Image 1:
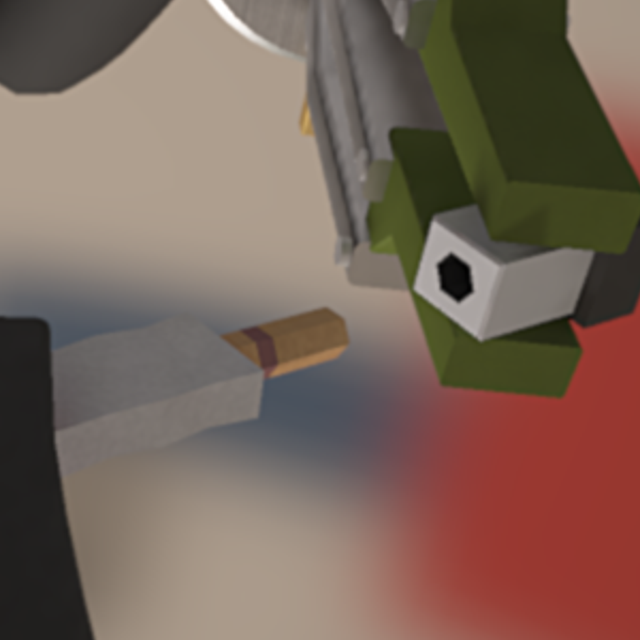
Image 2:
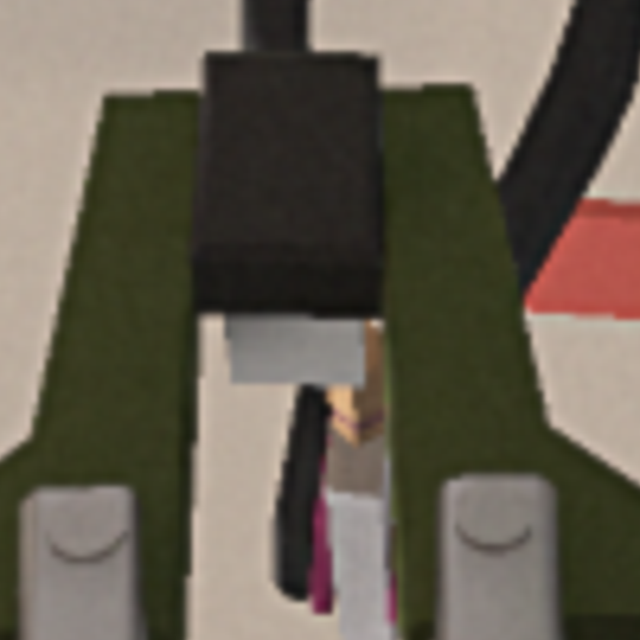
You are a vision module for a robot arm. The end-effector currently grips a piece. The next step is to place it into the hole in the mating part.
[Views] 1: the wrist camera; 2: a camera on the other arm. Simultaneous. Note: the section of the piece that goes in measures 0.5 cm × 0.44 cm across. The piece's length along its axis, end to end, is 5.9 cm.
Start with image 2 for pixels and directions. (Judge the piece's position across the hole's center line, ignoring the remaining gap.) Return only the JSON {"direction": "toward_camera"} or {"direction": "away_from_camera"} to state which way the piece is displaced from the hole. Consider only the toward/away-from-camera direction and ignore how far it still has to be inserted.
{"direction": "away_from_camera"}
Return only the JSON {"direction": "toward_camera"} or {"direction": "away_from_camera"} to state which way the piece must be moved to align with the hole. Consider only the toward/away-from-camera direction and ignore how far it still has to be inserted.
{"direction": "toward_camera"}
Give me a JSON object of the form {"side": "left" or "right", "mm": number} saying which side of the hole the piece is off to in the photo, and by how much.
{"side": "right", "mm": 4}
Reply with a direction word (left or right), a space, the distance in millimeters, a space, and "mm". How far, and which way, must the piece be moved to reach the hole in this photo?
left 4 mm
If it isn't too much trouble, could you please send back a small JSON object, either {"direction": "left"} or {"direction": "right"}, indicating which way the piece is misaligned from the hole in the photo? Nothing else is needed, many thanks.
{"direction": "right"}
